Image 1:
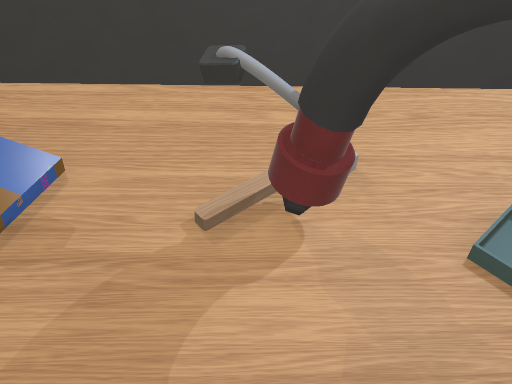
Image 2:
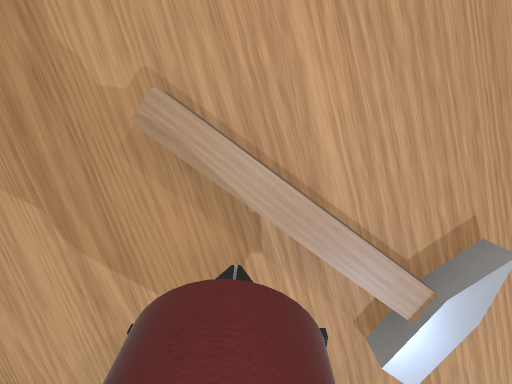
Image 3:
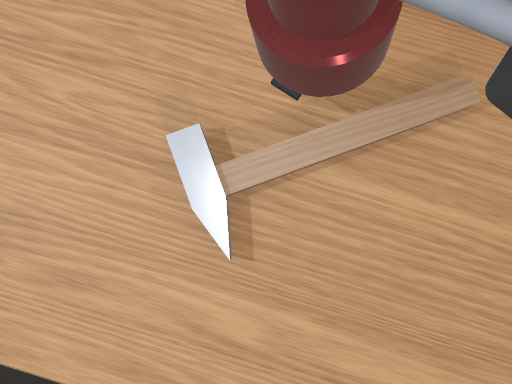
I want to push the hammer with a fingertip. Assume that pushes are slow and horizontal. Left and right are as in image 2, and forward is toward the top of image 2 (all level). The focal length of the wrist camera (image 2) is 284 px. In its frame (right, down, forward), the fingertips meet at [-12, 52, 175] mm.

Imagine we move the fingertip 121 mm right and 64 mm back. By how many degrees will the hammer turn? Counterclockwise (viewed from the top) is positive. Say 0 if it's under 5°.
45
